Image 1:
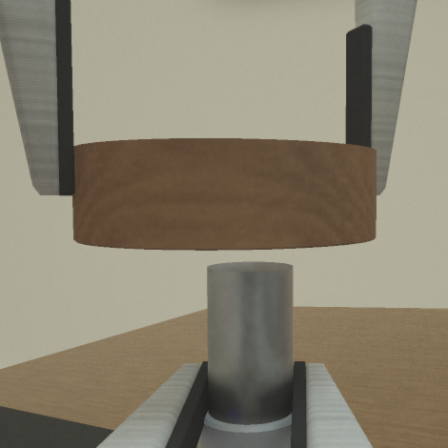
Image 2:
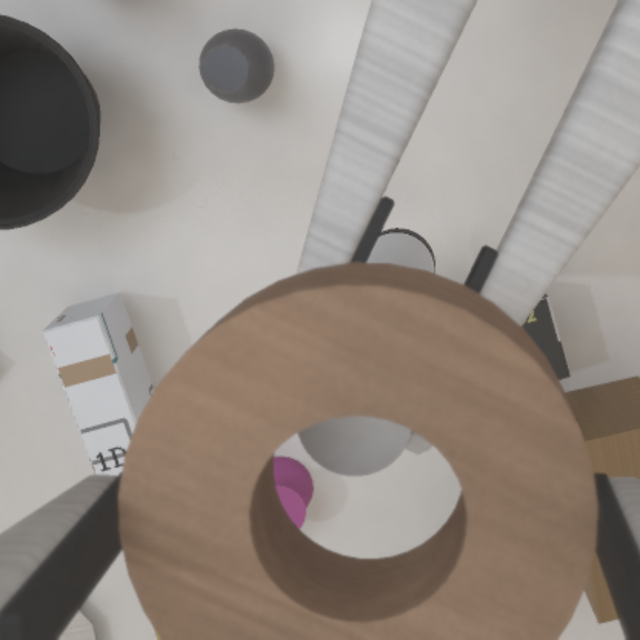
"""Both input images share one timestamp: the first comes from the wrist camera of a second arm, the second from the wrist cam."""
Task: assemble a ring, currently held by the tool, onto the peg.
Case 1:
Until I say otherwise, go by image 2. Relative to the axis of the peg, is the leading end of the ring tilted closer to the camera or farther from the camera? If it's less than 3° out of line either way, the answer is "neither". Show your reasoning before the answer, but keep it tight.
If it were straight, the ring would be seen about 22° from end-on
It's seen about 22° from end-on
Its rear end leans 22 - 22 = 0°
Answer: neither
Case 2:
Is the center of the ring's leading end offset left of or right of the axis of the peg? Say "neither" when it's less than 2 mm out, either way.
right
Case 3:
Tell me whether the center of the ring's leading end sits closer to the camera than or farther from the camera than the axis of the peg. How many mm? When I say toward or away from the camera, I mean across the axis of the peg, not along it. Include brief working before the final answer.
Image 2: leading end at (368,468), peg at (354,420)
Image 1: leading end at (229,237), peg at (250,266)
Let g be the gap along the axis, d the offset away from image 2's camera, and s the offset to the right in image 2
s ≈ 3.3 mm
In image 2 it looks 5.3 mm out along the axis: 0.33 g + 0.94 d - 0.04 s = 5.3
In image 1 it looks 5.3 mm out along the axis: 0.99 g + 0.12 d - 0.01 s = 5.3
Solving: g = 4.9 mm, d = 4.1 mm
Answer: 4.1 mm farther
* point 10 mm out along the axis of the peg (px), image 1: (250,210)
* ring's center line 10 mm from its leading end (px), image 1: (229,182)
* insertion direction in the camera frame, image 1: [0.00, 1.00, 0.06]
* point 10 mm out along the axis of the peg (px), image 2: (346,447)
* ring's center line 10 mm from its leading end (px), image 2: (362,500)
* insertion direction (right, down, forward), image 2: [0.00, -0.15, 0.99]
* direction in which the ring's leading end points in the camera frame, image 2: [0.00, -0.15, 0.99]
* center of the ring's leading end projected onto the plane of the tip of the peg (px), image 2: (371,455)
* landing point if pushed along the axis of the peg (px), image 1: (229,264)
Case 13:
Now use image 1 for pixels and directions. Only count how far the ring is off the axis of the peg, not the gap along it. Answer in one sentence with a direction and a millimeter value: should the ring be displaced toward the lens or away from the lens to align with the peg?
It should be displaced 3.6 mm toward the lens.
